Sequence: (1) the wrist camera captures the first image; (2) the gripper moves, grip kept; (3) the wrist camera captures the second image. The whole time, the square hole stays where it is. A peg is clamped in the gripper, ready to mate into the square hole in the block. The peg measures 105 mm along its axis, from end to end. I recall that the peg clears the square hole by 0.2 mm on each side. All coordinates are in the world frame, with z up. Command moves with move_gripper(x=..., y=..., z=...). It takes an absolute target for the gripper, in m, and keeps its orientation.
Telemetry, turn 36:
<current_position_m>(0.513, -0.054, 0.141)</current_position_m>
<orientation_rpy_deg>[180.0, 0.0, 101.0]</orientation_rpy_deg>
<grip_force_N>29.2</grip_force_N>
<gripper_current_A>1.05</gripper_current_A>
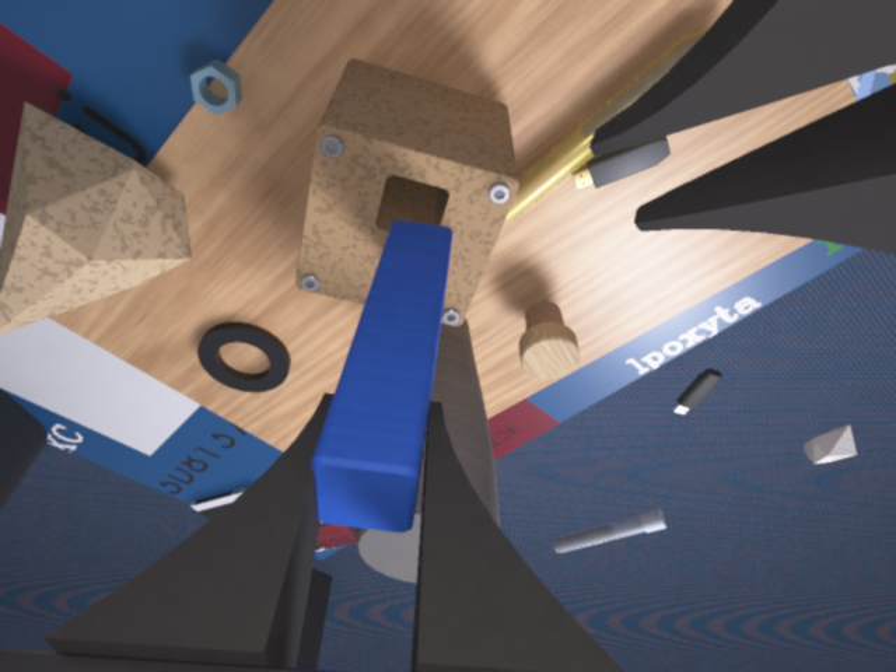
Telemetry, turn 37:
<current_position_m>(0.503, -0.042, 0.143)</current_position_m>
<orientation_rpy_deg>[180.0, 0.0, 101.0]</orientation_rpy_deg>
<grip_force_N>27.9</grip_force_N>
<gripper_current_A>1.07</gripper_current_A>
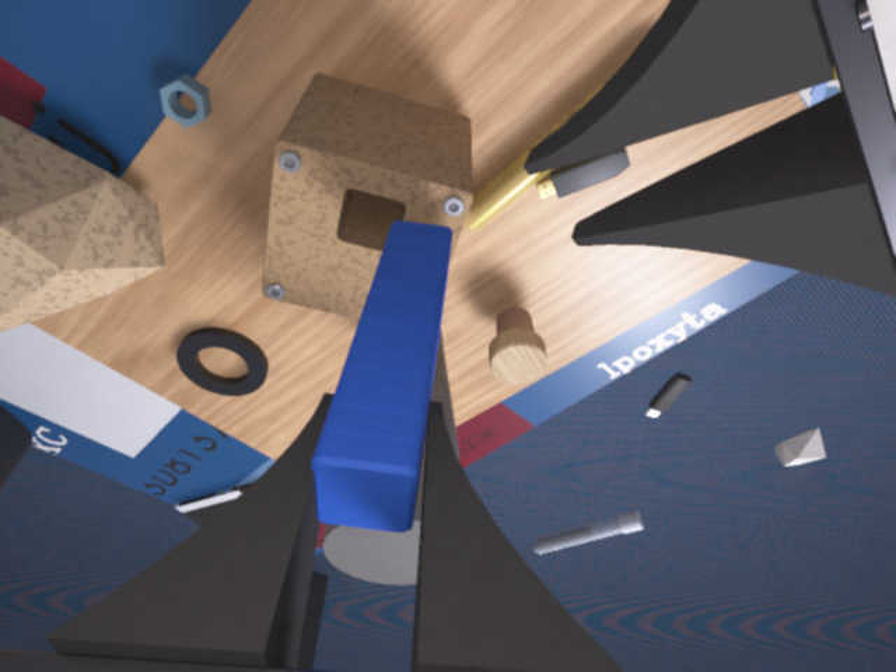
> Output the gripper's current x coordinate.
0.503 m

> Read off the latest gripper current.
1.07 A
